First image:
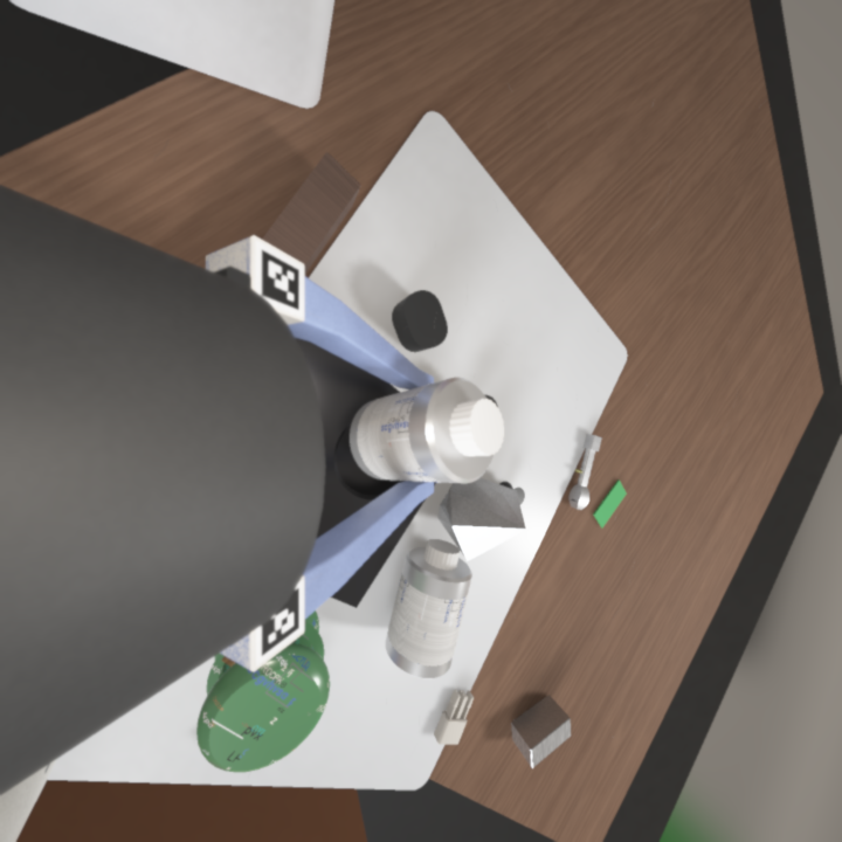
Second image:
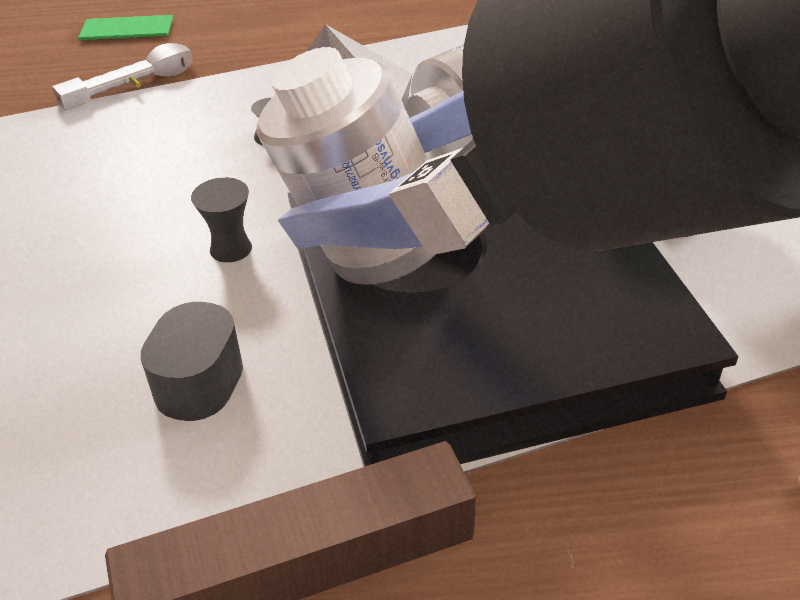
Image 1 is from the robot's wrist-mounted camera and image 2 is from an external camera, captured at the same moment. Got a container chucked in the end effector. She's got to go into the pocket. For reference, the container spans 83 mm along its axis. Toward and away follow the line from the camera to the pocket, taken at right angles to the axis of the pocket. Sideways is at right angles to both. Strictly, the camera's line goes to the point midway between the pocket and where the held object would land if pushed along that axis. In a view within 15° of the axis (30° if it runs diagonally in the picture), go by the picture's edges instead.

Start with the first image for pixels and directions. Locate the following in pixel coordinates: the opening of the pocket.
(379, 456)

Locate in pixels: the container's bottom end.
(383, 438)

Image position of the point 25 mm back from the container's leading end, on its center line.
(407, 436)

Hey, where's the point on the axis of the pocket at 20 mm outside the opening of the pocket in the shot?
(389, 461)

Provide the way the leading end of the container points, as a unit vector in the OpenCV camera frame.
[-0.67, 0.11, 0.73]

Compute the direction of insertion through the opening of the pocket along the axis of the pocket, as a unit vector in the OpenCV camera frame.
[-0.43, -0.08, 0.90]

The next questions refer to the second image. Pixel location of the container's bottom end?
(393, 242)

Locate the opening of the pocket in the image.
(413, 242)

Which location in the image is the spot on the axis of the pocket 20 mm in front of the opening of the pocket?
(412, 204)

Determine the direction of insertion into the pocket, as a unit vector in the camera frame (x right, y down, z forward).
[0.03, 0.73, 0.68]

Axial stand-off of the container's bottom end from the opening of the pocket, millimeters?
9 mm

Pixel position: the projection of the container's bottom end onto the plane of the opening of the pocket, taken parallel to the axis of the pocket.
(394, 258)

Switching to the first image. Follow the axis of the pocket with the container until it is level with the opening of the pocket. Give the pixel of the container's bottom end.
(379, 437)

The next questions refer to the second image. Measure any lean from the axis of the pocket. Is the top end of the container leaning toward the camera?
No

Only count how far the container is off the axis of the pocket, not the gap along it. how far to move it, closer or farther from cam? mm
farther, 10 mm
